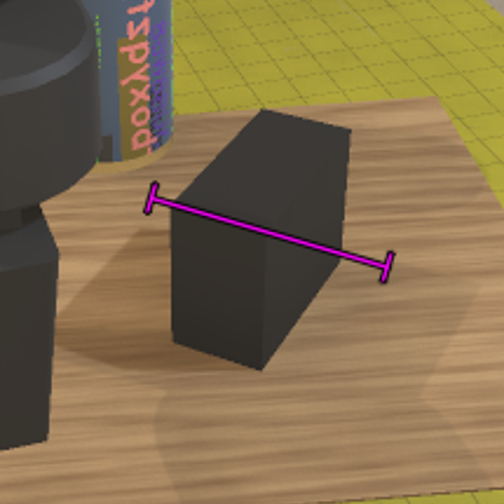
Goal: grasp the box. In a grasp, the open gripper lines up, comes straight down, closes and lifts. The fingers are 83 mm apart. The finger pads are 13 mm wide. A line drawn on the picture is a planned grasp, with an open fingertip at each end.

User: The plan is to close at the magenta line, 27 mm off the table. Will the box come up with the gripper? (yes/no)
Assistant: yes
